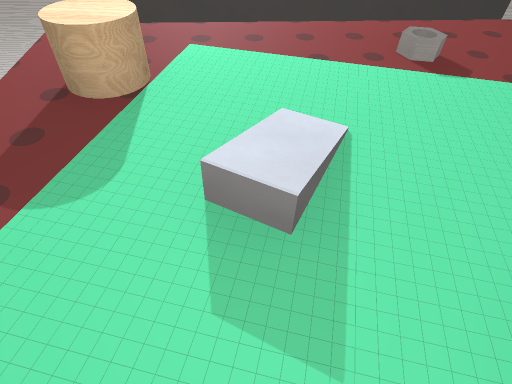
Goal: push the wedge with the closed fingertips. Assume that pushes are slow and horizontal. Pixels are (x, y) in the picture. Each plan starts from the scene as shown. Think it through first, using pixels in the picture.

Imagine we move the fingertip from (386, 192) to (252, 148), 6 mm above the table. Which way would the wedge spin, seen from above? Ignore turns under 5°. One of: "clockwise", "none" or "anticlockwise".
Center of mass: (277, 161)
Looking along the push, its line passes 9 mm right of the center of mass.
Pushing on the right turns it counterclockwise.
Answer: anticlockwise

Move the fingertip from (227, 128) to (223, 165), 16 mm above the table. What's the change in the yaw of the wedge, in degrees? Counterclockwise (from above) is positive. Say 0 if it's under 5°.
Center of mass: (277, 161)
Looking along the push, its line passes 31 mm right of the center of mass.
Pushing on the right turns it counterclockwise.
Answer: 10

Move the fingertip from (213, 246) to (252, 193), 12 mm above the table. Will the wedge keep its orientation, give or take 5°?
Center of mass: (277, 161)
The line of the push goes through the center of mass.
That leaves almost no lever to turn it.
Answer: Yes

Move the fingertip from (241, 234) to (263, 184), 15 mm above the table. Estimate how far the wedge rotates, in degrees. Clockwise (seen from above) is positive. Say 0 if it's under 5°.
Center of mass: (277, 161)
The line of the push goes through the center of mass.
That leaves almost no lever to turn it.
Answer: 0

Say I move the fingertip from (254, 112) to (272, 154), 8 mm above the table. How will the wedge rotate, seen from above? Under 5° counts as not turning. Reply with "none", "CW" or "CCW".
Center of mass: (277, 161)
The line of the push goes through the center of mass.
The fingertip meets that side 50° from head-on, so it slides along it, and the force ends up left of the center of mass.
That turns it clockwise.
Answer: CW
